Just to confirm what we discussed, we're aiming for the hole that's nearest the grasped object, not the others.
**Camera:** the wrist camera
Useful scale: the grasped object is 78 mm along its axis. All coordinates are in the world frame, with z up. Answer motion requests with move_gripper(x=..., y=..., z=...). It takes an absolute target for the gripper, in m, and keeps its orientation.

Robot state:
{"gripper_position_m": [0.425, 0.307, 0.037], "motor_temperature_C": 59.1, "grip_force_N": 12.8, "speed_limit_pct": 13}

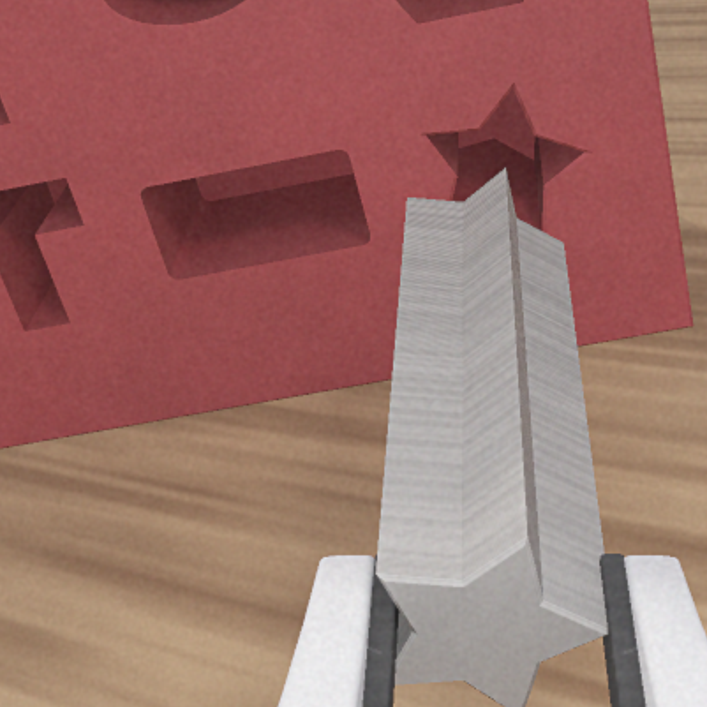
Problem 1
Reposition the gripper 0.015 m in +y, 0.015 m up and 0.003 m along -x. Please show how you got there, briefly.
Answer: Now at [0.425, 0.307, 0.037]
Move by [-0.003, 0.015, 0.015]
x: 0.425 - 0.003 = 0.422
y: 0.307 + 0.015 = 0.322
z: 0.037 + 0.015 = 0.052
=> move_gripper(x=0.422, y=0.322, z=0.052)
